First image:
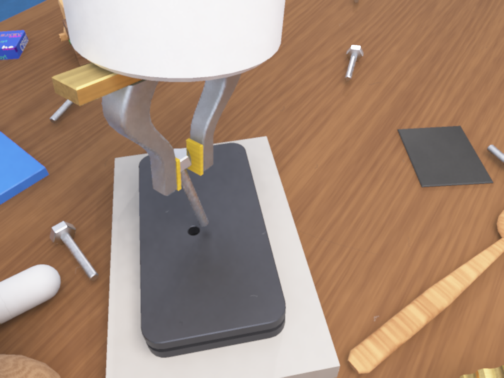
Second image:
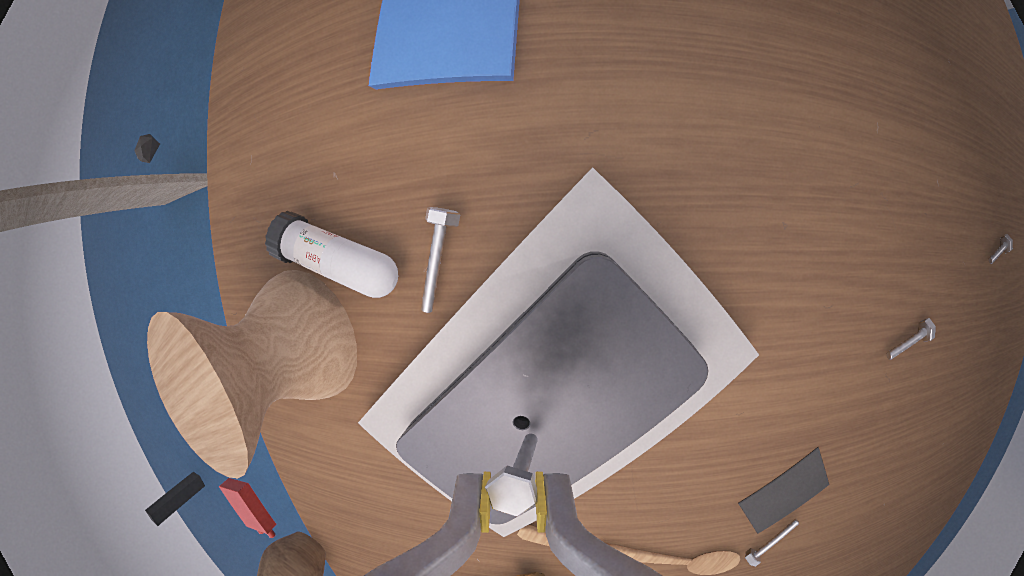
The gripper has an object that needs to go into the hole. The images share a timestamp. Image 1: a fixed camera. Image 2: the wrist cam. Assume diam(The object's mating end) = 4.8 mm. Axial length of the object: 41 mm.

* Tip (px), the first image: (204, 223)
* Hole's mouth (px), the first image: (193, 230)
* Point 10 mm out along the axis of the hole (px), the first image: (191, 217)
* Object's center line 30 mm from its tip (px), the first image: (183, 176)
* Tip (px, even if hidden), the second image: (531, 439)
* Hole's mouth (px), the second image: (521, 423)
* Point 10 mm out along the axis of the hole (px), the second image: (517, 439)
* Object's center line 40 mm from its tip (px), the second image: (511, 493)
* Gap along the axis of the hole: 4.0 mm
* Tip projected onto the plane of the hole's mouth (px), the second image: (532, 432)
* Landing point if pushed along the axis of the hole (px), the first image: (205, 229)
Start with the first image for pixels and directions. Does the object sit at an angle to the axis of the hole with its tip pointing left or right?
Right
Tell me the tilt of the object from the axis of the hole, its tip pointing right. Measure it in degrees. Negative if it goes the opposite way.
10.5
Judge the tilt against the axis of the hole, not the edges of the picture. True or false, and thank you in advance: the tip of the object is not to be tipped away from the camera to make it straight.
False
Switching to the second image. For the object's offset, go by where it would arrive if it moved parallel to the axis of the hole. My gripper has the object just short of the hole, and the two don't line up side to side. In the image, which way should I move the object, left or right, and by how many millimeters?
Left, 4.6 mm
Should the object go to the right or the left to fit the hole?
It should go to the left.
